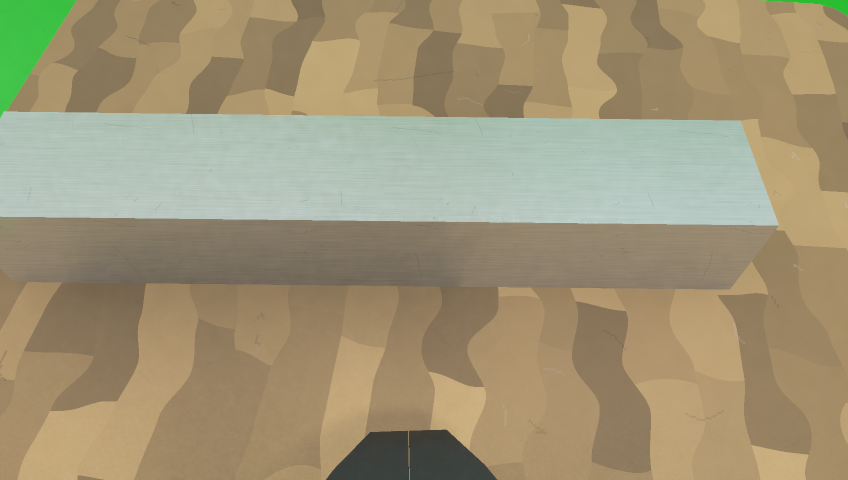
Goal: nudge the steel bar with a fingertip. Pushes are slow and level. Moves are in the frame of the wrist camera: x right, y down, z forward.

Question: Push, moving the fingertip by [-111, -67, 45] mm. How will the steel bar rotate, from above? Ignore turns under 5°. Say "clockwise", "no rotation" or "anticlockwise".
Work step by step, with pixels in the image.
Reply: The push goes from [408, 444] to [9, 150].
In the image, it goes mostly left.
The center of mass is at [373, 202]. Projected to the push's height, it's at [371, 184].
The push's line passes below the center of mass.
Pushing left, below the center of mass, turns it clockwise.
Answer: clockwise
